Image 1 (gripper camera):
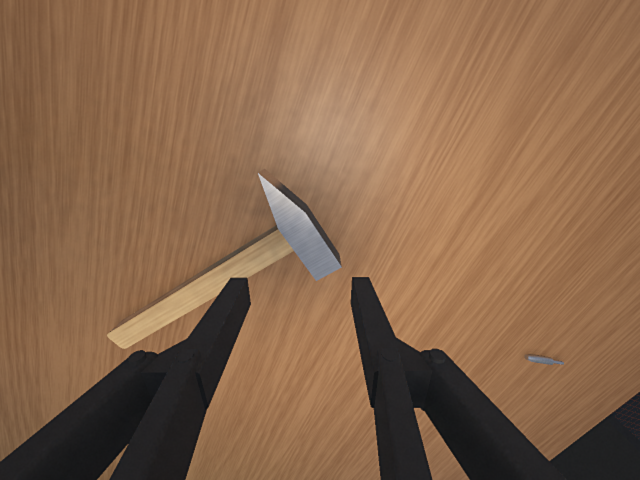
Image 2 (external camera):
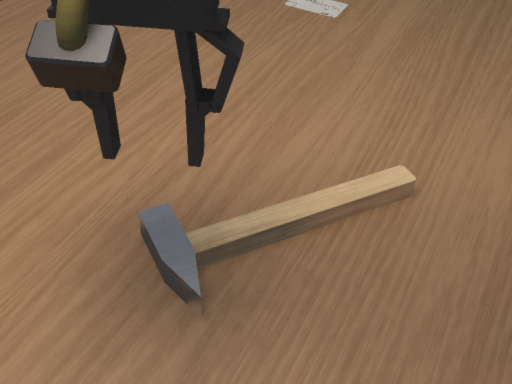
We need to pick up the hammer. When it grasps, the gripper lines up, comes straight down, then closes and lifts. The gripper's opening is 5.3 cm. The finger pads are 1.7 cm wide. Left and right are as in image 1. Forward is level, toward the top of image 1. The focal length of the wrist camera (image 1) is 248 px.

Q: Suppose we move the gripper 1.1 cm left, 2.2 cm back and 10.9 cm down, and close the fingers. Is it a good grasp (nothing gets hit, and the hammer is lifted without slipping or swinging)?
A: No.

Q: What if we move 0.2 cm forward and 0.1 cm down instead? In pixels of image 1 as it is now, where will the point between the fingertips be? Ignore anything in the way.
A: [299, 285]

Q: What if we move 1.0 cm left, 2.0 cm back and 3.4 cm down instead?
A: [290, 287]

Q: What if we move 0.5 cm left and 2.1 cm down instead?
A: [294, 271]

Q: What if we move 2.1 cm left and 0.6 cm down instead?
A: [262, 285]

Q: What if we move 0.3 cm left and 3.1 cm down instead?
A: [298, 263]

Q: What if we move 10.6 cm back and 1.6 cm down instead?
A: [306, 399]

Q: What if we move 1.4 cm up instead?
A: [298, 307]

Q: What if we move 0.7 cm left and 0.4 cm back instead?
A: [287, 297]
